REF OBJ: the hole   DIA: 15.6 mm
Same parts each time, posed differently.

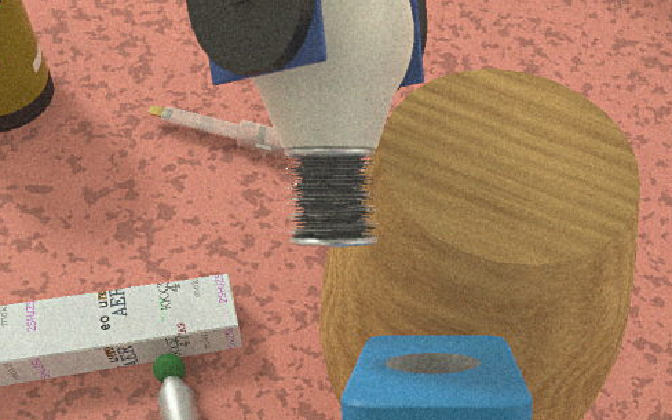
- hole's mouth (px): (432, 362)
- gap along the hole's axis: 19.2 mm

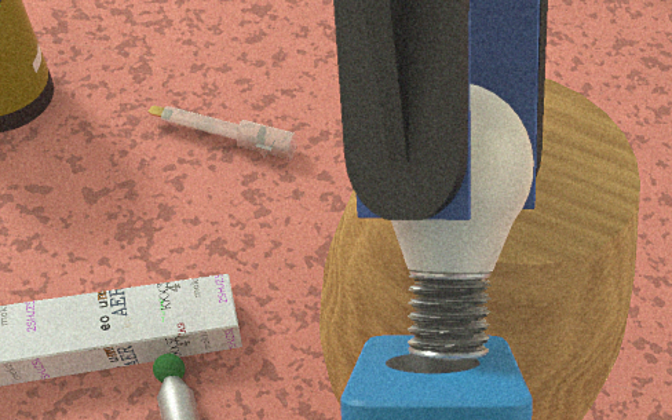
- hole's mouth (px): (432, 362)
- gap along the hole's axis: 0.7 mm

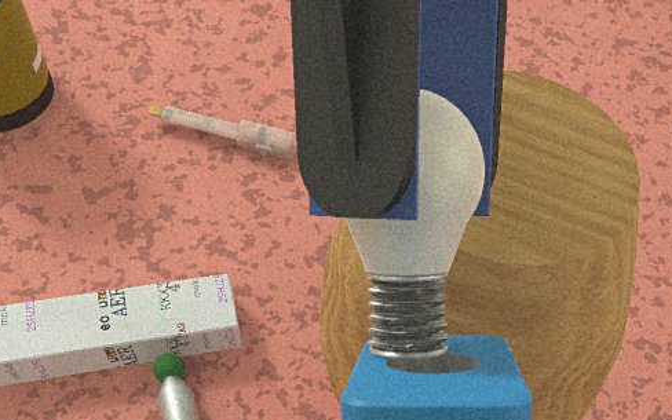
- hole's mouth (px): (432, 362)
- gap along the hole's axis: 0.1 mm

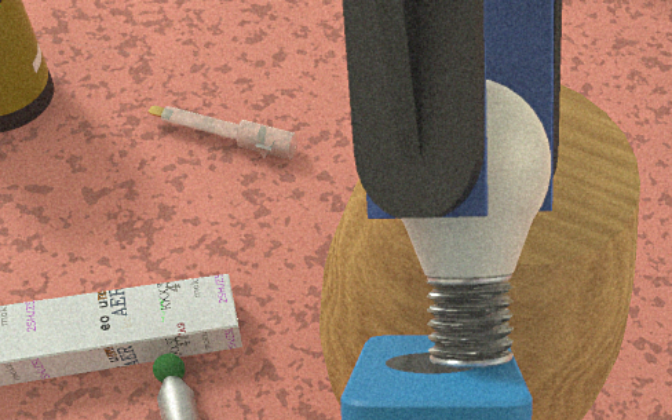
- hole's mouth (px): (432, 362)
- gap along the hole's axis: 0.6 mm

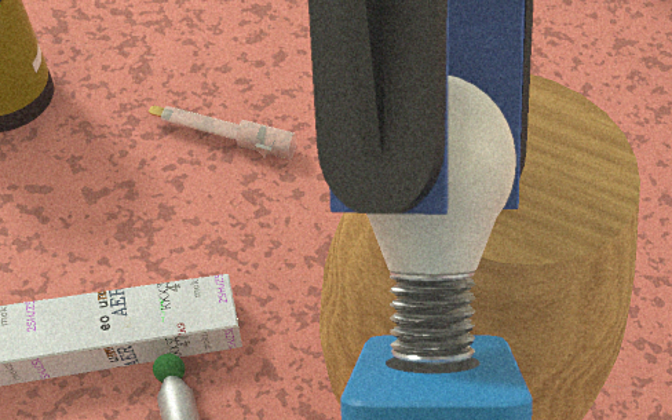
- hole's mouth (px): (432, 362)
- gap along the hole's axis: 1.2 mm

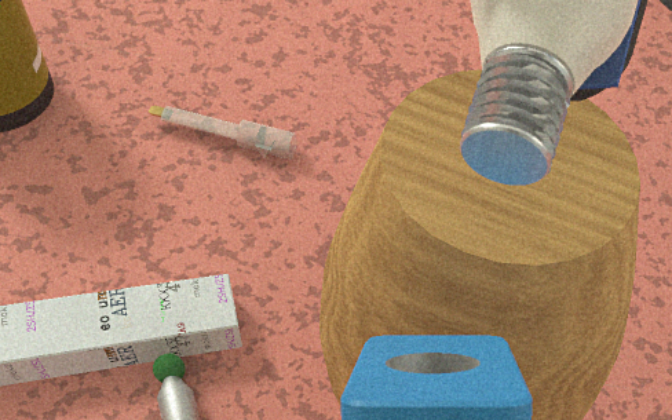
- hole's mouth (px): (432, 362)
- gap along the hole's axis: 31.5 mm

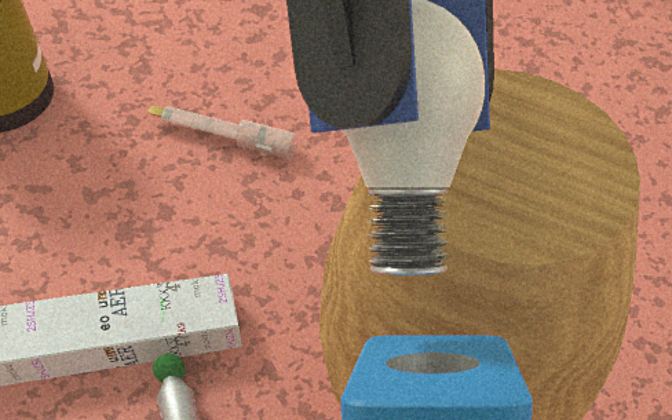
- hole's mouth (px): (432, 362)
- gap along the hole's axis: 13.6 mm

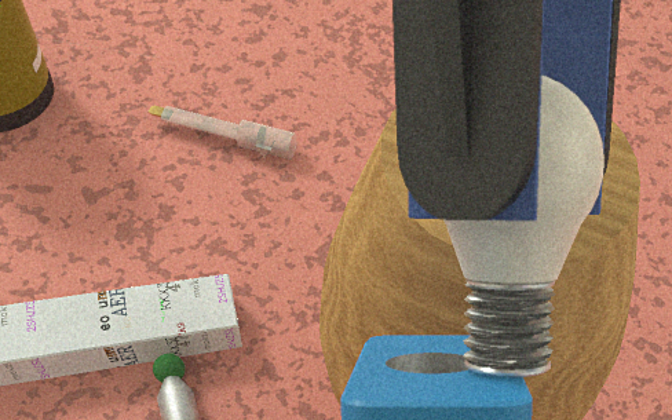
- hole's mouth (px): (432, 362)
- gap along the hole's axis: 0.6 mm
